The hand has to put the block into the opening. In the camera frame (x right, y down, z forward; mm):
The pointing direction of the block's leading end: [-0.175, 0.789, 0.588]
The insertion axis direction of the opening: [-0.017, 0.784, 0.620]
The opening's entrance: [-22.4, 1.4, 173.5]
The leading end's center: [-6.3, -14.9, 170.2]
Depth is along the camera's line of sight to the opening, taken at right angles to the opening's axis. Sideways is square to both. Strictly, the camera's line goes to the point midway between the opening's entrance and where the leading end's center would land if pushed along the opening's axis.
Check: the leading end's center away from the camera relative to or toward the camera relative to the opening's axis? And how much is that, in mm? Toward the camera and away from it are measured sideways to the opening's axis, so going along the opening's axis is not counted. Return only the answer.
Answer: Away, 6.1 mm

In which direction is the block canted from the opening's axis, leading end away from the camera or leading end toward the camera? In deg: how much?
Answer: Toward, 1°

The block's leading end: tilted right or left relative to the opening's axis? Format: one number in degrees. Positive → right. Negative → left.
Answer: -9

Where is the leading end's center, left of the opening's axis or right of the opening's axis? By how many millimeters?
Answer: Right, 16.4 mm
